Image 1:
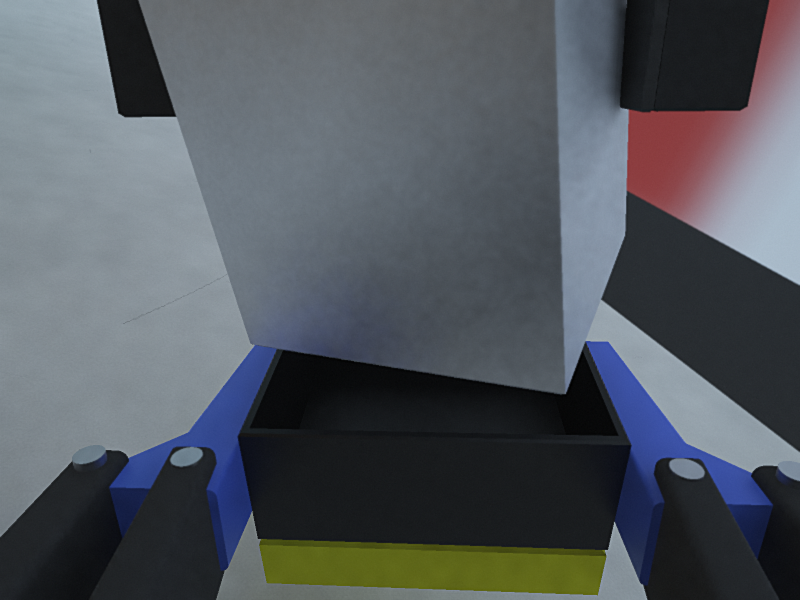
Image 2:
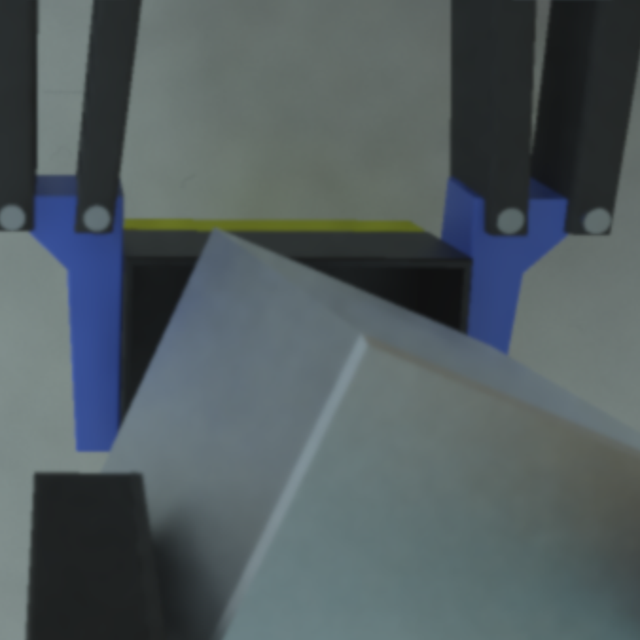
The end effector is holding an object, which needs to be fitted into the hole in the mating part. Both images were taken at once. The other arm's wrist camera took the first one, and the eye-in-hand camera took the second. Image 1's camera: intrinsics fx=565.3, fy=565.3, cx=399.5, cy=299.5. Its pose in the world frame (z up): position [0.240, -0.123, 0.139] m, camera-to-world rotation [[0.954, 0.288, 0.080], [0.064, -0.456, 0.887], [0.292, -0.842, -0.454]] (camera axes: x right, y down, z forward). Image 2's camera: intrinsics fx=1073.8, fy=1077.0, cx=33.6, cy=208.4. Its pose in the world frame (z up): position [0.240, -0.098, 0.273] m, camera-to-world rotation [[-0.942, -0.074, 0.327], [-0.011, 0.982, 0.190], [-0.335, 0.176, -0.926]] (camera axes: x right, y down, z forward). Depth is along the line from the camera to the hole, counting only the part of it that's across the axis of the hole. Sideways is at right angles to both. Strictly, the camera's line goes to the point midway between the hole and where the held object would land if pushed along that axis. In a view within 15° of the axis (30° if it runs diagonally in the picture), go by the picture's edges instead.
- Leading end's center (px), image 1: (452, 289)
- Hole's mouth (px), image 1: (431, 335)
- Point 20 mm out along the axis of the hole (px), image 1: (432, 245)
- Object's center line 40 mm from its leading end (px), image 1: (423, 63)
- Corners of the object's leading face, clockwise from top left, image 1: (258, 345), (394, 232), (619, 240), (560, 394)
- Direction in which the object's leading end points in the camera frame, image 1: [0.15, 0.88, 0.45]
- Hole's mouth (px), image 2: (290, 423)
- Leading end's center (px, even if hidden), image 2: (284, 428)
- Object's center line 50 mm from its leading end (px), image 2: (419, 579)
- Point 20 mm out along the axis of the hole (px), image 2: (316, 468)
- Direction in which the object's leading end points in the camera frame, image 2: [-0.11, -0.18, 0.98]
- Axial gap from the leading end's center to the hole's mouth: 12.8 mm
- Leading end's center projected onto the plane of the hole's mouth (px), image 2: (270, 402)
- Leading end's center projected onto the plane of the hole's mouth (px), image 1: (450, 346)
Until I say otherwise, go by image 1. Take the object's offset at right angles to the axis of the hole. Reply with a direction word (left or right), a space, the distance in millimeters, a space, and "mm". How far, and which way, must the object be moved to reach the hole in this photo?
left 3.9 mm
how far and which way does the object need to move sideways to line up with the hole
3.9 mm left
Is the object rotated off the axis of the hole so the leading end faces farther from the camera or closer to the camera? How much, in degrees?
0.0°
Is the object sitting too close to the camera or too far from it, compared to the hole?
Too close
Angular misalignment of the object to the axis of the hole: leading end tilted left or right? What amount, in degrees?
Right, 7.8°
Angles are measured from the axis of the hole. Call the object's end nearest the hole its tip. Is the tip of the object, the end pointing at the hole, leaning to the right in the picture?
Yes
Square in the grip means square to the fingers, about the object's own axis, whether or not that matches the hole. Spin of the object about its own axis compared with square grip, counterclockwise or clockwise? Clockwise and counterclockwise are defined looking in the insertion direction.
Clockwise
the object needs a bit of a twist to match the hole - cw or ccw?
ccw
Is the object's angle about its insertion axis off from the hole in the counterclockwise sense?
No.
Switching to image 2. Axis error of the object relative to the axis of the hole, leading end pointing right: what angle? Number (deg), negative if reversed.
-6.7
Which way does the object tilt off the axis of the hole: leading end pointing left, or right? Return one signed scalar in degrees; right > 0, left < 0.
-6.7
